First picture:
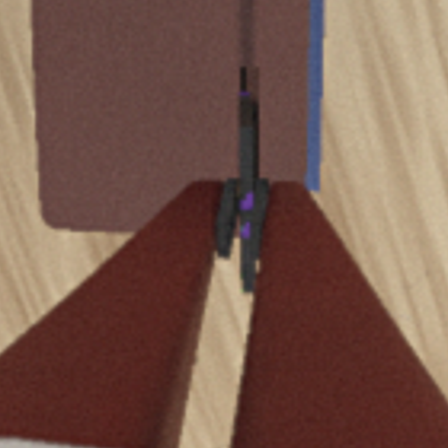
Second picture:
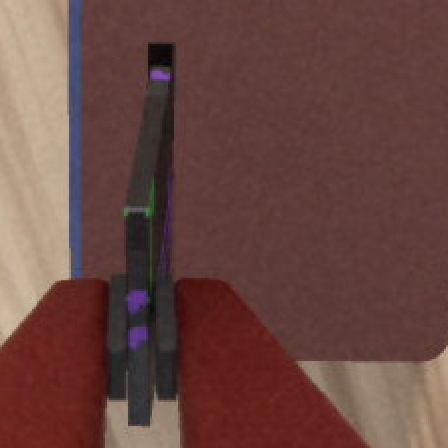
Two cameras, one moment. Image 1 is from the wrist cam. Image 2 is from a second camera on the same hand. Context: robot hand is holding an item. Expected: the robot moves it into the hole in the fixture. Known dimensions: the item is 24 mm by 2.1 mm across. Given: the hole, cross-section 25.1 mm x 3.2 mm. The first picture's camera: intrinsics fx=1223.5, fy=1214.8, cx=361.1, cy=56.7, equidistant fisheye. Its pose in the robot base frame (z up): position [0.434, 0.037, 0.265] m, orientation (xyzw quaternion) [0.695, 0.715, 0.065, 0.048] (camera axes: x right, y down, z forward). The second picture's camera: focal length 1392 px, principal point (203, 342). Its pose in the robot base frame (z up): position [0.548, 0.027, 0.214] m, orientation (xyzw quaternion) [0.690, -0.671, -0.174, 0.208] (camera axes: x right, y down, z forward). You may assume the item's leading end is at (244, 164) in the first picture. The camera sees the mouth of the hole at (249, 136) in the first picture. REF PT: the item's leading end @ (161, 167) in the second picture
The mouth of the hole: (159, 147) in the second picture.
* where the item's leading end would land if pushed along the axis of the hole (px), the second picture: (160, 138)
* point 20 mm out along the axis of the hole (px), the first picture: (240, 177)

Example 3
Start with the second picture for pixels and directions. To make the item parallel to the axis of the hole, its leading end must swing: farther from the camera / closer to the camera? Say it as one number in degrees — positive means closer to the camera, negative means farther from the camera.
-8.1
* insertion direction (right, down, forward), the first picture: [-0.02, -0.26, 0.97]
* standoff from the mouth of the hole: 10.9 mm
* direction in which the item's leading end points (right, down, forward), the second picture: [0.04, -0.55, 0.83]

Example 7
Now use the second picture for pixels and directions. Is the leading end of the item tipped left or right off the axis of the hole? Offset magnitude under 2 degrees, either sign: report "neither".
right

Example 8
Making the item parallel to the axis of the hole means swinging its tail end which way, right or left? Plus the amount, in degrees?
5.2 degrees right
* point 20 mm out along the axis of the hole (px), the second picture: (162, 205)
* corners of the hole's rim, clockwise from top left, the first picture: (240, 66), (259, 66), (258, 203), (240, 203)

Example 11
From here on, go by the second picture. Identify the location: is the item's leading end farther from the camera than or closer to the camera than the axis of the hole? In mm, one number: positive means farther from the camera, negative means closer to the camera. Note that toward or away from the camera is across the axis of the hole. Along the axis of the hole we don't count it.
-1.1

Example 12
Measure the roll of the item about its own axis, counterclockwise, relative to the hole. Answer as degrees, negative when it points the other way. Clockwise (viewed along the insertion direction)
+1.0
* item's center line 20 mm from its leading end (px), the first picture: (246, 192)
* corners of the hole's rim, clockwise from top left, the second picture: (148, 42), (175, 43), (170, 246), (144, 246)
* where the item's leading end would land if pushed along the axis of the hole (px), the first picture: (249, 142)
